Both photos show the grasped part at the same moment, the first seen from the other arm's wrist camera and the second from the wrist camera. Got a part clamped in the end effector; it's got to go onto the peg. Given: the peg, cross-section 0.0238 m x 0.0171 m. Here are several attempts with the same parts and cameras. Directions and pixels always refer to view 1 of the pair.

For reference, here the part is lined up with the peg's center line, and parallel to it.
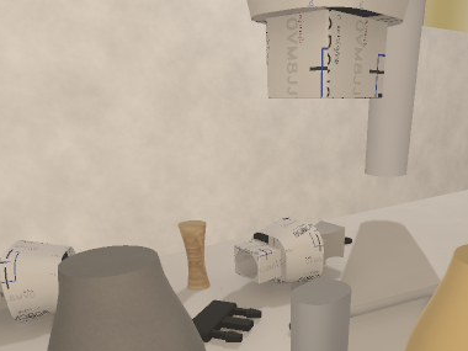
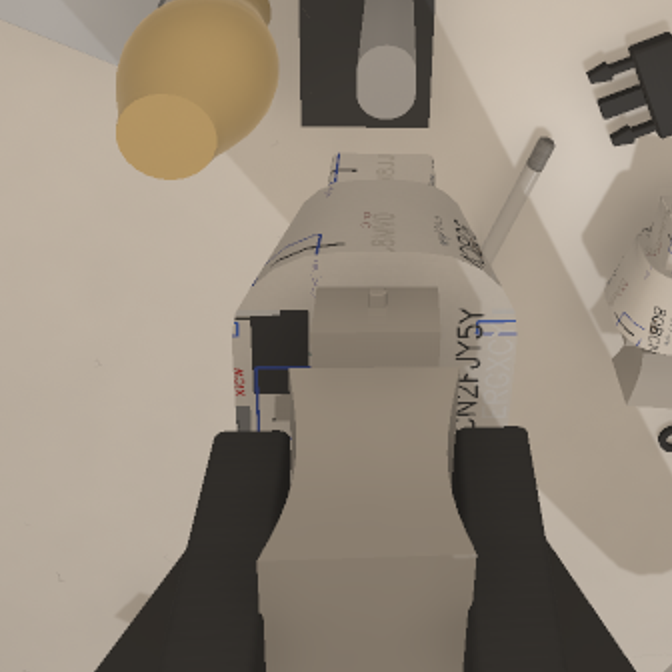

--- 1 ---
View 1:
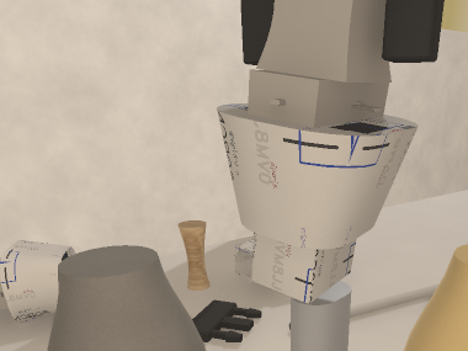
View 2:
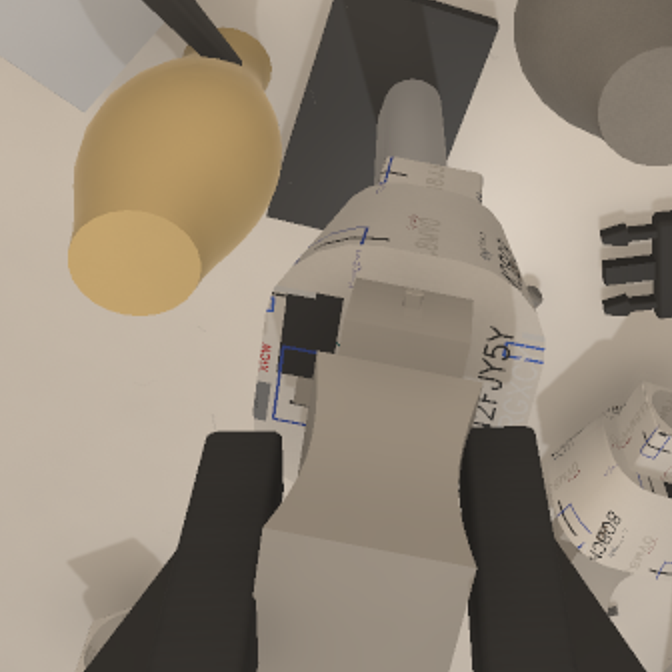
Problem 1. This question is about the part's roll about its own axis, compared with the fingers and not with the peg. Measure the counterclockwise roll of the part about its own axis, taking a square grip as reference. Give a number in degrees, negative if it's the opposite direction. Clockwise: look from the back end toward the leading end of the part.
-7
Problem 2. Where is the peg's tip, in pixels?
[321, 291]
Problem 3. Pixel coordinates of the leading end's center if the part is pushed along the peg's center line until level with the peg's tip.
[302, 302]

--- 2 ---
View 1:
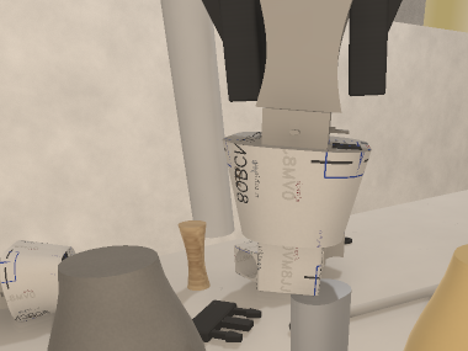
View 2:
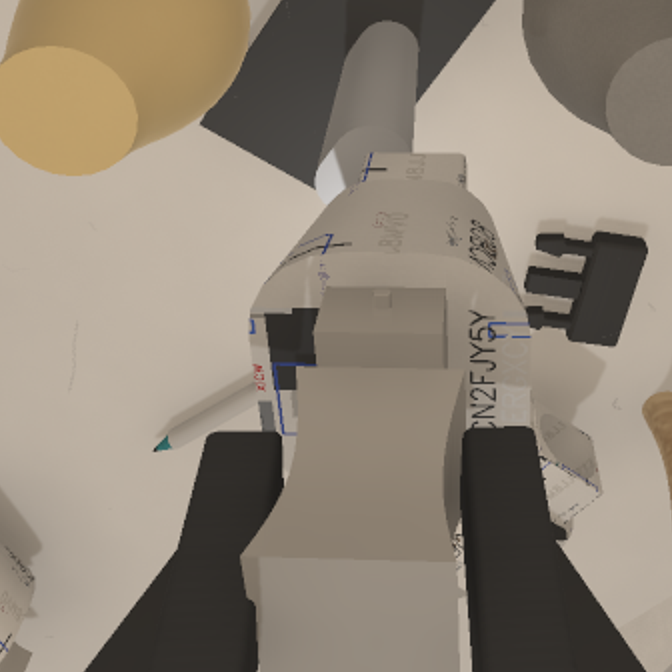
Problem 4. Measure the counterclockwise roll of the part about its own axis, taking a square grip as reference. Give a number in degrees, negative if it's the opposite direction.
4
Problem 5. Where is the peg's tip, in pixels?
[321, 291]
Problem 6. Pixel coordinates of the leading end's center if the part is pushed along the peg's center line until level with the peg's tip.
[291, 280]

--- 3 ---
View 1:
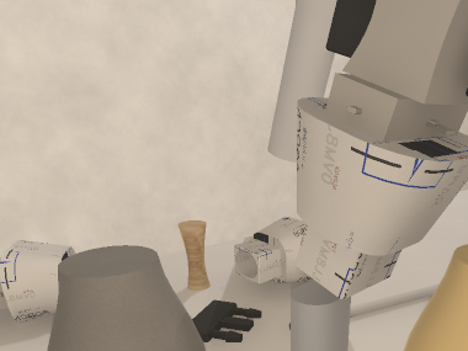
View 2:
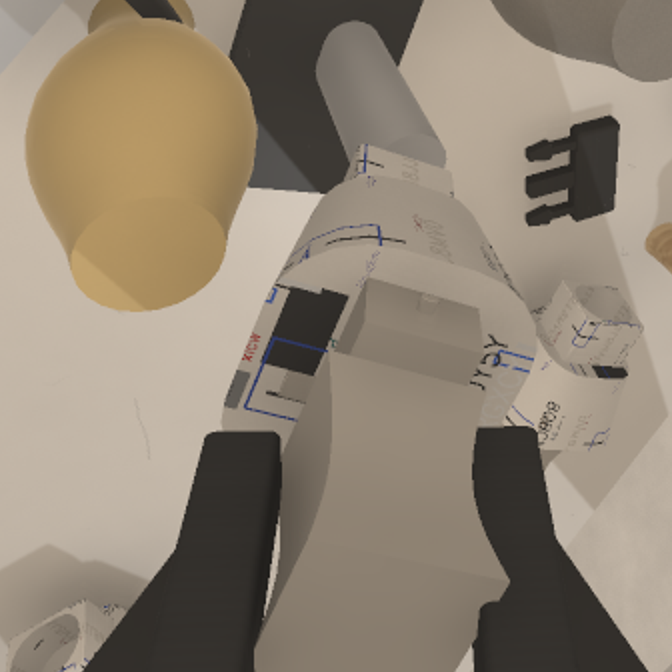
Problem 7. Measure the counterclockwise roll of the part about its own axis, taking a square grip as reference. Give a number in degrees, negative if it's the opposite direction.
-19
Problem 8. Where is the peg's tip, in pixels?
[321, 291]
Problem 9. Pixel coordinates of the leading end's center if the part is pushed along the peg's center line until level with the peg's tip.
[342, 294]

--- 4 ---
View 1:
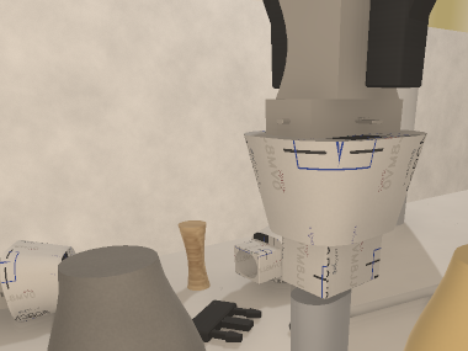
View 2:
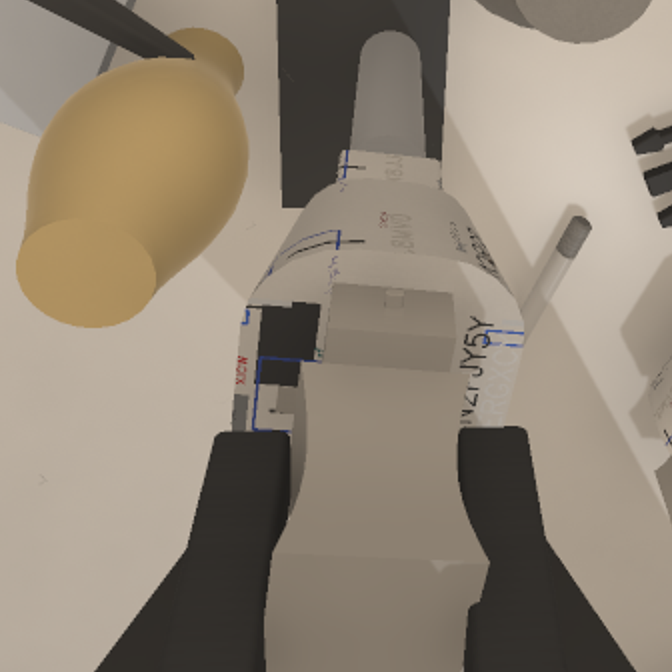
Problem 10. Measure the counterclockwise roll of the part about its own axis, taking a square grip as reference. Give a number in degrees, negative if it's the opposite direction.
-6
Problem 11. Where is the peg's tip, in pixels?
[321, 291]
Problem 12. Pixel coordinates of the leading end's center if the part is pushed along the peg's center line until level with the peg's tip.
[330, 287]
